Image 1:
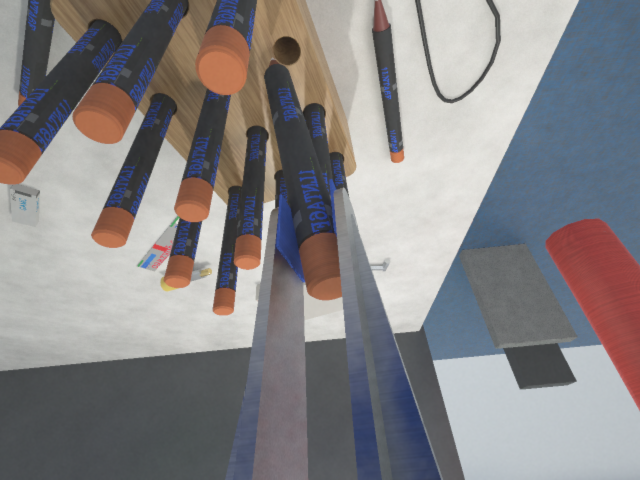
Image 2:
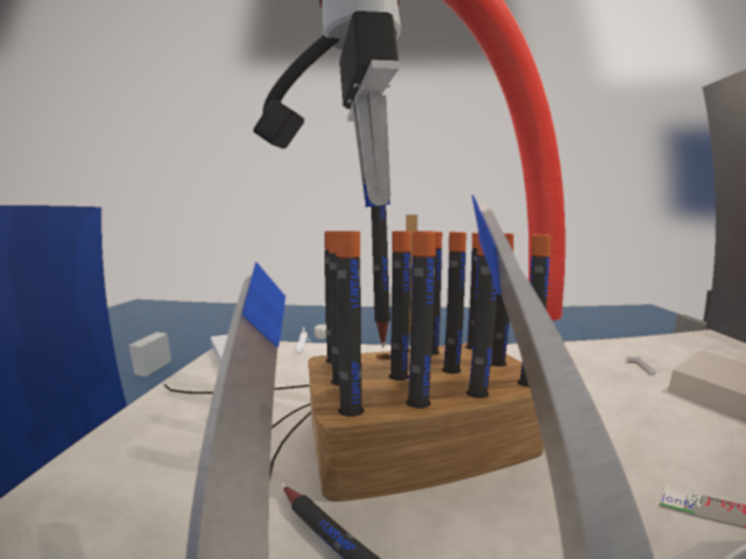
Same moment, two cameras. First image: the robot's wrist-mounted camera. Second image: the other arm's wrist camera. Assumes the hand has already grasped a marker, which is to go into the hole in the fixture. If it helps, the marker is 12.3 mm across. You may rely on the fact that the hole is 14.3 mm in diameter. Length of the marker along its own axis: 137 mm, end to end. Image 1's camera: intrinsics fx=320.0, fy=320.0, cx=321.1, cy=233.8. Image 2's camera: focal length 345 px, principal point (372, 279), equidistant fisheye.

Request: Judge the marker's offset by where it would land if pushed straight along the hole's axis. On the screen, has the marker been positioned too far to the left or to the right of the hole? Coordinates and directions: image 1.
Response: It has been positioned too far to the left.
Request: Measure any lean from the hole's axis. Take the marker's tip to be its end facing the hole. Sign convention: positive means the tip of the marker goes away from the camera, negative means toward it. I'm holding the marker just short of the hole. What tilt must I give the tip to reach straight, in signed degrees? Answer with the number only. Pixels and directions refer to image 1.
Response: -3.8
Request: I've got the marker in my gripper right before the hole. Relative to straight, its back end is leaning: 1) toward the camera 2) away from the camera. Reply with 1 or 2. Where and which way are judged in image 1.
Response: 1
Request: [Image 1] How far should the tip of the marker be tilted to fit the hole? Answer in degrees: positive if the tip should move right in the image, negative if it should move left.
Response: +7.2°
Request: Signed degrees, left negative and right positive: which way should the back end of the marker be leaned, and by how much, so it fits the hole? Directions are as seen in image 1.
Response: -7.2°
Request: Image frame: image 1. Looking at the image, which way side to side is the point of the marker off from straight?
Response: Left
